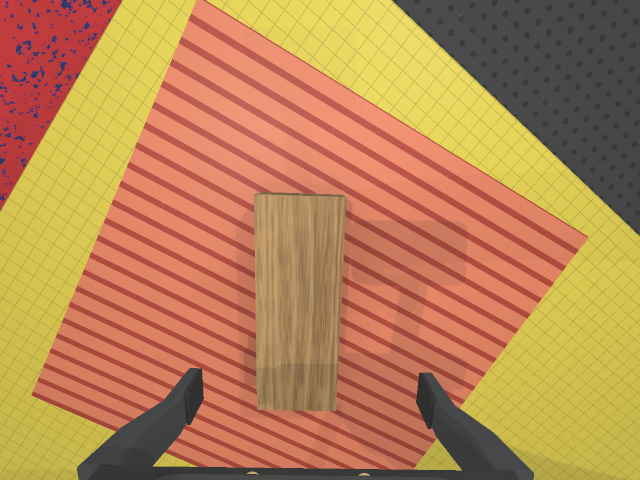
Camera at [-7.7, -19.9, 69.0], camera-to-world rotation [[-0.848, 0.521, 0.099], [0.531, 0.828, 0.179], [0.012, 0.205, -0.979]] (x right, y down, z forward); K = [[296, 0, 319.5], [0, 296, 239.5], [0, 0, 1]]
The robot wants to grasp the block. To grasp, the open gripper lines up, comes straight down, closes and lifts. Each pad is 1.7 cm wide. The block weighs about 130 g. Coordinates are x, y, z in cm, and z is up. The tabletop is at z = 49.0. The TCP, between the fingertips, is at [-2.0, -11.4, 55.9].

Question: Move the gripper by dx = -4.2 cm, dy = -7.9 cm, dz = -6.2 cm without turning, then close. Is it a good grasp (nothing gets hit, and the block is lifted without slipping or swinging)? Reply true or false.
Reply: true

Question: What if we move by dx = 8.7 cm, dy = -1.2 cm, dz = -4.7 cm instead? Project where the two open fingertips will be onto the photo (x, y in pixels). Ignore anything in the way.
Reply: [115, 384] and [274, 386]

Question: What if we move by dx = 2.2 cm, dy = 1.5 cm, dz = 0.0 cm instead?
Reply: [185, 425] and [393, 429]

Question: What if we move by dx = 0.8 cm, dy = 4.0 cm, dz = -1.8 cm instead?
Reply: [244, 420] and [427, 423]

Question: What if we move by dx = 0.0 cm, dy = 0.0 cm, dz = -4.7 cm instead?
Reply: [230, 334] and [393, 338]

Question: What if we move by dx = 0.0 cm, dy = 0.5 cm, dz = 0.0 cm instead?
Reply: [209, 391] and [422, 394]

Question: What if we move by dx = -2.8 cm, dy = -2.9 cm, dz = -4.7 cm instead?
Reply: [239, 278] and [410, 282]
